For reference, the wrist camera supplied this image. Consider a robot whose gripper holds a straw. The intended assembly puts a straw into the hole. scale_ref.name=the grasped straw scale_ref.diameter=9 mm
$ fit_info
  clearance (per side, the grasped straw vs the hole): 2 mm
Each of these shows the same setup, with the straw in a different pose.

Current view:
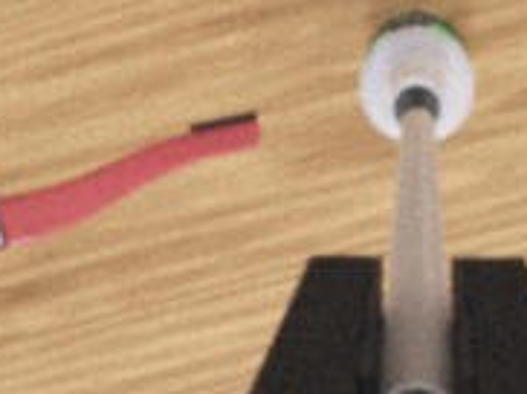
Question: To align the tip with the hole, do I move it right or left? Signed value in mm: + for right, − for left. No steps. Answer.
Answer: 0
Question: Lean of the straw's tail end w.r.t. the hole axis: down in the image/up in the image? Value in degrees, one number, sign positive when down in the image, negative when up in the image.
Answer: 0
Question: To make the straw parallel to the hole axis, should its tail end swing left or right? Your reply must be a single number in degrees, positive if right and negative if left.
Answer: 0
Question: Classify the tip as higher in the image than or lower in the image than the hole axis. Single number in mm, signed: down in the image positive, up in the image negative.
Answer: +2
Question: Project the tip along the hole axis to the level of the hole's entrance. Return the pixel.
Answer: (417, 116)
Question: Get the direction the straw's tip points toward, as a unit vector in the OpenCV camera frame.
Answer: [0.00, -0.38, 0.92]

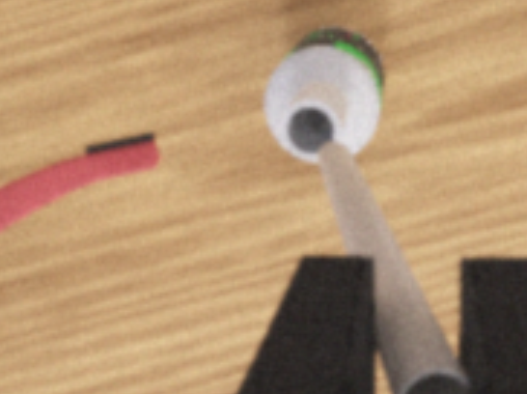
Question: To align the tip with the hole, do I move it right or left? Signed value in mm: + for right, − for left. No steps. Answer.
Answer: -7
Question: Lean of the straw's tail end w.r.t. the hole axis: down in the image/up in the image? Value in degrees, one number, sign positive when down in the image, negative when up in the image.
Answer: -4
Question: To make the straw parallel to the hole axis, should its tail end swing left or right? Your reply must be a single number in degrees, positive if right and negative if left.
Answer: -9
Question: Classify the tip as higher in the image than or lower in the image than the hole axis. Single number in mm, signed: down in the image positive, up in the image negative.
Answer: +5
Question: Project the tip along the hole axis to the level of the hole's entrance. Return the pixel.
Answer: (338, 148)
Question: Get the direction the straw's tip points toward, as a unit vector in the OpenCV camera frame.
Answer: [-0.14, -0.32, 0.94]

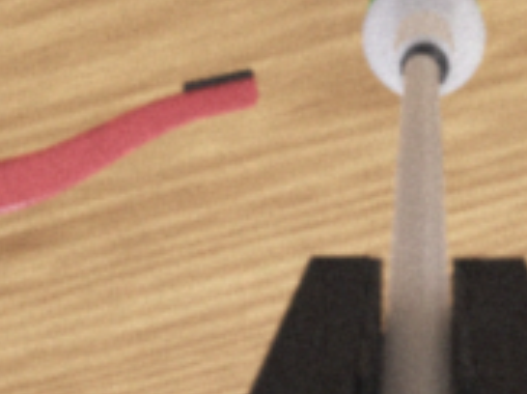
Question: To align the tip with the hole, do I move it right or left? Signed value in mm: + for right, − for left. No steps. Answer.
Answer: +1
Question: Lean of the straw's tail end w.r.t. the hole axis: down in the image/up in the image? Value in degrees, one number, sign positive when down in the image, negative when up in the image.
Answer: +1
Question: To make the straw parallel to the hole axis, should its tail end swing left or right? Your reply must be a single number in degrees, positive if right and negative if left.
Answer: 0
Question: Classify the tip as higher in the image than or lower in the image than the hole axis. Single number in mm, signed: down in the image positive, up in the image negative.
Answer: +1
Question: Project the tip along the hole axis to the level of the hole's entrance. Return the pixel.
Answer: (421, 72)
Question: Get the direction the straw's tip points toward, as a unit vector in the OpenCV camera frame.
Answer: [0.01, -0.47, 0.88]

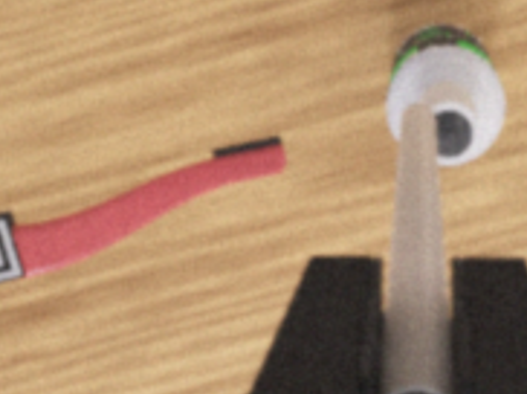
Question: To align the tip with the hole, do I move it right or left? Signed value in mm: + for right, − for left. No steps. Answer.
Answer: +8
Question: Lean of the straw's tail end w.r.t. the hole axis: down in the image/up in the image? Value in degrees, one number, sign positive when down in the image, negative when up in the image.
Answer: 0
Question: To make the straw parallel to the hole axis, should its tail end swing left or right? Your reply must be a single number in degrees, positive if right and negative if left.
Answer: 0
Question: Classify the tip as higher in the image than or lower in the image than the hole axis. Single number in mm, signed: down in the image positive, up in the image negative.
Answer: -4
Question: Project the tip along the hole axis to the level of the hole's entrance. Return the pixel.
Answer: (417, 119)
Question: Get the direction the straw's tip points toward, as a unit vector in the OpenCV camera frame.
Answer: [0.00, -0.39, 0.92]

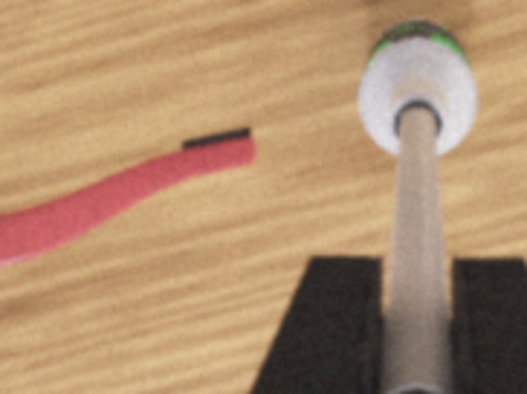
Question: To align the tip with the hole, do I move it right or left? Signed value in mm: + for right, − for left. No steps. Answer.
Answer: 0
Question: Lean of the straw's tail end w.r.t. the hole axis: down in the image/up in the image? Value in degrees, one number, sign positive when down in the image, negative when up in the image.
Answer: 0
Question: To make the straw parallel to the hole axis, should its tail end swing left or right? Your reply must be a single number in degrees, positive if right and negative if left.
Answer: 0
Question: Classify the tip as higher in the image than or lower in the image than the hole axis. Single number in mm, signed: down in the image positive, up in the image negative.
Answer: 0
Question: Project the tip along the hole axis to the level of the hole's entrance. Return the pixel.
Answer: (417, 124)
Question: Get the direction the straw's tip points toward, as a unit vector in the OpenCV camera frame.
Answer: [0.00, -0.38, 0.92]

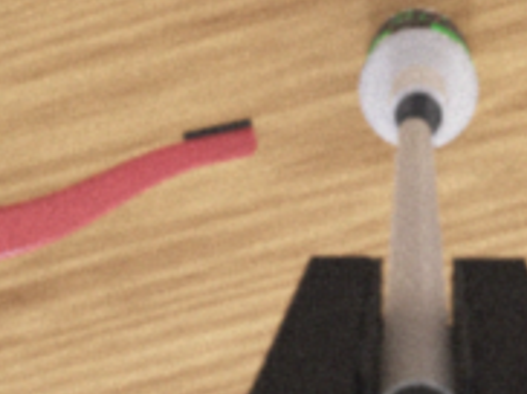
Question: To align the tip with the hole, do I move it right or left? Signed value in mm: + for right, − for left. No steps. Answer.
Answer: +1
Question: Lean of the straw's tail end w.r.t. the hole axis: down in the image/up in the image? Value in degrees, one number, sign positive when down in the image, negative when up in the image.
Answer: -2
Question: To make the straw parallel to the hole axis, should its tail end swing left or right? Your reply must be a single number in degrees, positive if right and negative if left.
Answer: 0
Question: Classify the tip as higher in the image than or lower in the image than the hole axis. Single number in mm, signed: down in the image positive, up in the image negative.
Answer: +5
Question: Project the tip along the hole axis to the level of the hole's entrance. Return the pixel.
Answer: (414, 134)
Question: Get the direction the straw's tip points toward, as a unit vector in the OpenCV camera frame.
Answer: [0.00, -0.37, 0.93]
